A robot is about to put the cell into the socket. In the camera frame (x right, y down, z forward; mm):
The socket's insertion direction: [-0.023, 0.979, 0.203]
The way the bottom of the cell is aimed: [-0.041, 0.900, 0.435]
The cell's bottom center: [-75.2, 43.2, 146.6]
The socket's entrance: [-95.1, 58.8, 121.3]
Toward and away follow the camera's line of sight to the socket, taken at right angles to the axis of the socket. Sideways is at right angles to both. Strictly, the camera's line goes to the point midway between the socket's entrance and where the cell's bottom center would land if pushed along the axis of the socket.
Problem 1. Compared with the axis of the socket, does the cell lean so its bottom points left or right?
right

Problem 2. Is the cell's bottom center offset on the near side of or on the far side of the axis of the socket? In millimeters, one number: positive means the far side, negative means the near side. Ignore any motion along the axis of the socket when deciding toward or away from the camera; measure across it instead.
11.9

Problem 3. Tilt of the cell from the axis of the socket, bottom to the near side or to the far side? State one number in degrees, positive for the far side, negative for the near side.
12

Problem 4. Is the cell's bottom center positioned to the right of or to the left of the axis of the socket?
right
